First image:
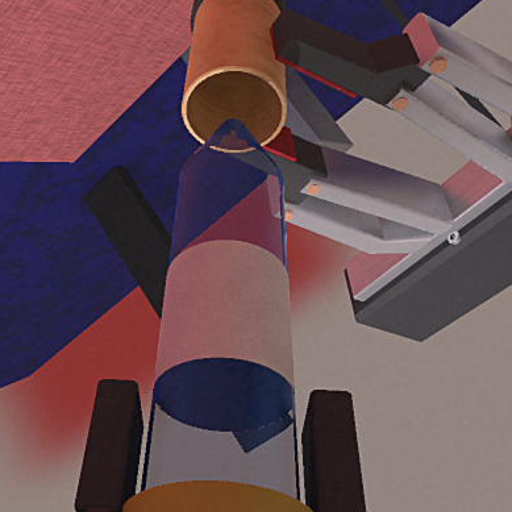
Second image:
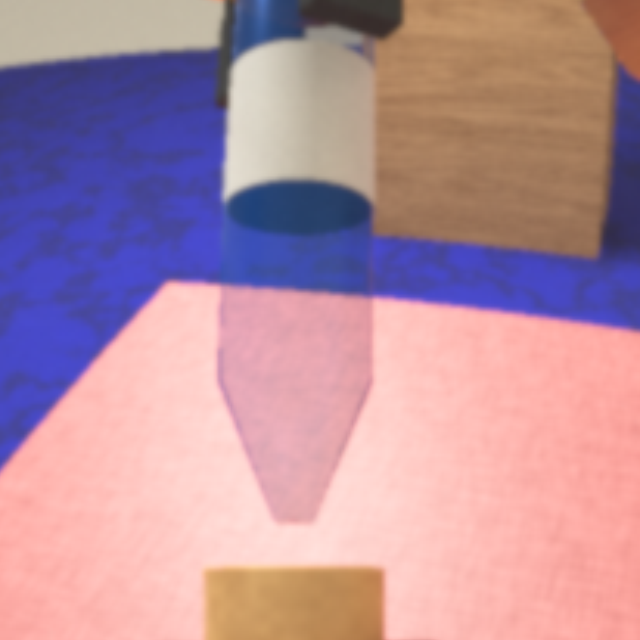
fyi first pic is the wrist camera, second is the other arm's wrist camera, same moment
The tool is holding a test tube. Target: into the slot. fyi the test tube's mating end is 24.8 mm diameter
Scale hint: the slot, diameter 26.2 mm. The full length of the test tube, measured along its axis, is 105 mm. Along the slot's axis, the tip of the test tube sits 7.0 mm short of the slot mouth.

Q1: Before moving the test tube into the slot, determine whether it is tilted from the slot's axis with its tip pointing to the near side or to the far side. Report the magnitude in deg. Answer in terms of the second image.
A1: 0.5 degrees to the far side
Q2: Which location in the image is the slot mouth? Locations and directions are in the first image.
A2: x=233, y=112
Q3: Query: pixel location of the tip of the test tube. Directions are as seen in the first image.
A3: x=232, y=128
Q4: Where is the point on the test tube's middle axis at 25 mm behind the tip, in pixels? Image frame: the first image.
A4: x=230, y=192
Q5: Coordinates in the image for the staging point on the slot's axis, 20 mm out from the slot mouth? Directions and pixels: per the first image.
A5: x=231, y=159
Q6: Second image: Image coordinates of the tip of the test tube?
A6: x=293, y=522
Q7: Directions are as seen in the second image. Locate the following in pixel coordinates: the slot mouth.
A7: x=294, y=567
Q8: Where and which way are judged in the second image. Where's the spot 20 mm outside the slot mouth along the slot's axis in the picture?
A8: x=294, y=440
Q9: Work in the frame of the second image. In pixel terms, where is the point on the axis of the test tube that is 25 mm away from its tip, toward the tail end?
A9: x=295, y=366
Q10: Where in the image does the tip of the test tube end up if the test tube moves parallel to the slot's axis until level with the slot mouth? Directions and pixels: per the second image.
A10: x=293, y=567
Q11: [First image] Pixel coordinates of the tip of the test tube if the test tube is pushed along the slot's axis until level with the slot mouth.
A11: x=233, y=112
